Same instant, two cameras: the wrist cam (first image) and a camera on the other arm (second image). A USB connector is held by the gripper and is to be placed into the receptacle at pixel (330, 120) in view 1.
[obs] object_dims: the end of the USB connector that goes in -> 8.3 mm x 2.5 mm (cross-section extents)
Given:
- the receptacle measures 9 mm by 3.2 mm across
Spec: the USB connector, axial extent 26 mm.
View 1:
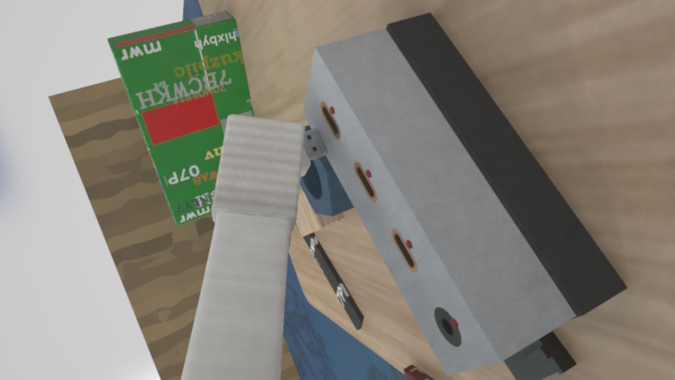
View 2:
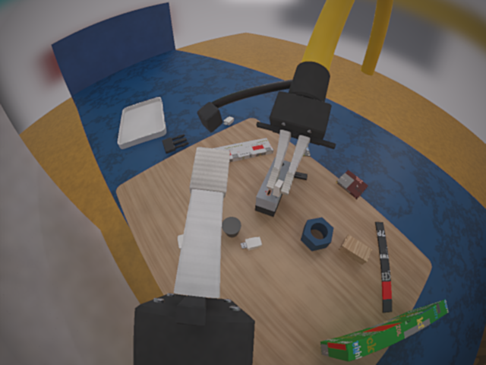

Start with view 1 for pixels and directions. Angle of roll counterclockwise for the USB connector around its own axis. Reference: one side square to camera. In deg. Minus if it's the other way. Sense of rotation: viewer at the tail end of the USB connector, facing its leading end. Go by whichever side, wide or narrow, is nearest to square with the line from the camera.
18
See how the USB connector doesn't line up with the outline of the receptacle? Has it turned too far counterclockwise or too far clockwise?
clockwise
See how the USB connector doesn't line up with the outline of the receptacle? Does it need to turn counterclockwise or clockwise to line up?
counterclockwise
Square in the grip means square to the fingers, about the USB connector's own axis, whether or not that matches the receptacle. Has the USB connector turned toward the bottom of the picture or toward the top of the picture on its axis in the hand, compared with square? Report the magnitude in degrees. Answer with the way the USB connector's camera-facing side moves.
8° down
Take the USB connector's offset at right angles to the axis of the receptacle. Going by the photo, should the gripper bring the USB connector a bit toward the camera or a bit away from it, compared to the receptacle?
A bit toward the camera, 11 mm.
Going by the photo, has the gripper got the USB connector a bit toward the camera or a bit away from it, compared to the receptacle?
A bit away from the camera, 11 mm.
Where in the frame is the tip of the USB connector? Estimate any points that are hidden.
(321, 141)
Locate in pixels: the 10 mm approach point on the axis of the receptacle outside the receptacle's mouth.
(295, 131)
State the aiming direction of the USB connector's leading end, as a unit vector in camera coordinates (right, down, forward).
[0.88, -0.33, 0.35]
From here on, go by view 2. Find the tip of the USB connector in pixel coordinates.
(277, 195)
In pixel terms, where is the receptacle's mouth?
(268, 192)
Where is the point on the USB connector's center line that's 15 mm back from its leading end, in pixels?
(278, 188)
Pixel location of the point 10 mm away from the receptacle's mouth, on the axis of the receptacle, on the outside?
(269, 188)
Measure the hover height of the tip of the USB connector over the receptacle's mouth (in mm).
0
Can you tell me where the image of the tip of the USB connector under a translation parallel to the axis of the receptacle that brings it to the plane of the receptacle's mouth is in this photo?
(277, 195)
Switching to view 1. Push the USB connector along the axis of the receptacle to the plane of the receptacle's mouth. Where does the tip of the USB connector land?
(322, 141)
